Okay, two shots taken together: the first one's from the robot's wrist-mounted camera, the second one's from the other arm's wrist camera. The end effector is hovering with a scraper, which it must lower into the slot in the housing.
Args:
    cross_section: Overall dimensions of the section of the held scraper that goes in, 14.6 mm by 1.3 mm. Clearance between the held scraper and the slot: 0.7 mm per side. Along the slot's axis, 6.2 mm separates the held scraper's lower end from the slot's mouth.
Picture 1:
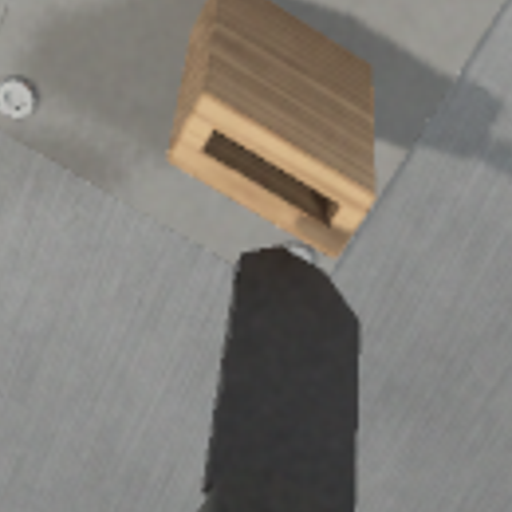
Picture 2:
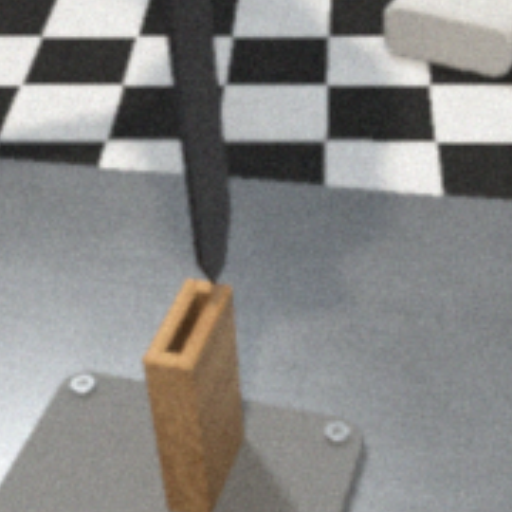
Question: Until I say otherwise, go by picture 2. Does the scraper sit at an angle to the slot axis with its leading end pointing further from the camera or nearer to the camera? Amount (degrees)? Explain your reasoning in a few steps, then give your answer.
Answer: If it were straight, the scraper would be seen about 51° from end-on
It's seen about 50° from end-on
Its tail end leans 51 - 50 = 1° nearer to the camera, so its leading end points further from the camera
Answer: Further, 1°
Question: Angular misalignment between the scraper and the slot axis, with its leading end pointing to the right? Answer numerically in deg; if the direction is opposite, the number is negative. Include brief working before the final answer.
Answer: Leading end at (218, 274)
30 mm back along its center line: (201, 123)
If it were straight, that would be at (204, 121)
The difference has a component of 3.2 px to the left
At about 6.6 px/mm, that's 3.2 / 6.6 = 0.5 mm
Its tail end leans asin(0.5 / 30) = 1° that way, so its leading end points to the right
Answer: 1
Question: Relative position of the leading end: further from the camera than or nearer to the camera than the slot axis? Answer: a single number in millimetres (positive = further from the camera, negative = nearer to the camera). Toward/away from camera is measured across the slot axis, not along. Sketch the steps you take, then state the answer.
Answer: Picture 2: leading end at (218, 274), slot at (188, 320)
Picture 1: leading end at (301, 260), slot at (271, 179)
Let g be the gap along the axis, d the offset away from picture 2's camera, and s the offset to the right in picture 2
s ≈ 5.9 mm
In picture 2 it looks 7.3 mm out along the axis: 0.75 g + 0.66 d - 0.01 s = 7.3
In picture 1 it looks 3.9 mm across the axis (right is positive): 1.0 d - 0.05 s = 3.9
Solving: g = 6.1 mm, d = 4.2 mm
Answer: 4.2
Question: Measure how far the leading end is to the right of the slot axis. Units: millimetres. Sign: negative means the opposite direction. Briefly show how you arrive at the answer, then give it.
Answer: Leading end at (218, 274), slot at (188, 320)
Gap along the axis ≈ 6.2 mm
Pushed straight in, it lands at (221, 301)
Its miss has a component of 34.3 px to the right
Scale that way ≈ 5.81 px/mm
Offset = 34.3 / 5.81 = 5.9 mm
Answer: 5.9
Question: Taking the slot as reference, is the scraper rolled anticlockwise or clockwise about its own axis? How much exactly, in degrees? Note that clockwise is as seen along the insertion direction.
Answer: 0°
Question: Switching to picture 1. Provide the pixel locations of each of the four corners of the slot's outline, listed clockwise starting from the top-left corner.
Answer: (214, 130), (340, 206), (327, 227), (201, 152)
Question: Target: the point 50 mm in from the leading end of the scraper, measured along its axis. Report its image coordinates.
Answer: (280, 498)
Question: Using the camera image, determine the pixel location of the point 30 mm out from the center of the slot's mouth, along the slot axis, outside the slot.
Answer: (261, 305)
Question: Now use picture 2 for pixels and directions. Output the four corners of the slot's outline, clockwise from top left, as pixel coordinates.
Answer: (196, 290), (211, 292), (180, 353), (164, 350)
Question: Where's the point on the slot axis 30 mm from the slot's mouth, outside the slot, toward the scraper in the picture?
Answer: (170, 174)
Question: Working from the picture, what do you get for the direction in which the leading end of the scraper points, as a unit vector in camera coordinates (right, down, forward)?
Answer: [0.02, 0.72, 0.70]
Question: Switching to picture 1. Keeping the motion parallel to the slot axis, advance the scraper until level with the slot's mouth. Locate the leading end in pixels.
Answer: (302, 236)
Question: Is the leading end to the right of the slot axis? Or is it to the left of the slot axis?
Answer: Right
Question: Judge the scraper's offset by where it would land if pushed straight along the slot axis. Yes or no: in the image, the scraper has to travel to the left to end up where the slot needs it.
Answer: Yes
